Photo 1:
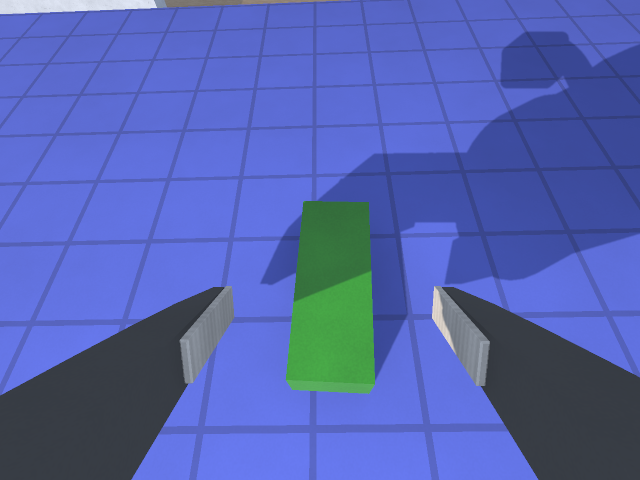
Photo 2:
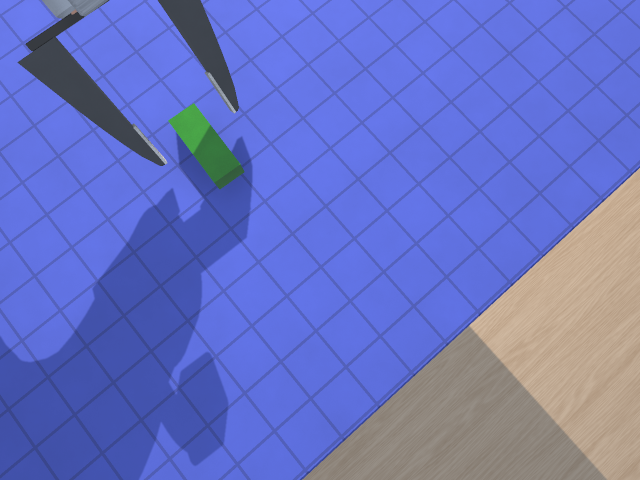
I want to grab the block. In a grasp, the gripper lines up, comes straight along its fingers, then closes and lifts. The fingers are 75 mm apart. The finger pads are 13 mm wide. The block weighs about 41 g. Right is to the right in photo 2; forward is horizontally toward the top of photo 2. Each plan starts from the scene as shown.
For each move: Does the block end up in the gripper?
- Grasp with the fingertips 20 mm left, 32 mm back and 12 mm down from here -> No.
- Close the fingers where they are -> Yes.
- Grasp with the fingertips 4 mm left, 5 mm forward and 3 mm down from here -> Yes.
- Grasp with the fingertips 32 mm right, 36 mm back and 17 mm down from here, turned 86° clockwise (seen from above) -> No.
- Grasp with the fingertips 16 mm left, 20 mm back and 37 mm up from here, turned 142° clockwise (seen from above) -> No.
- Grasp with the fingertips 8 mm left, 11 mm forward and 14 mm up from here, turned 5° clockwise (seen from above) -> No.
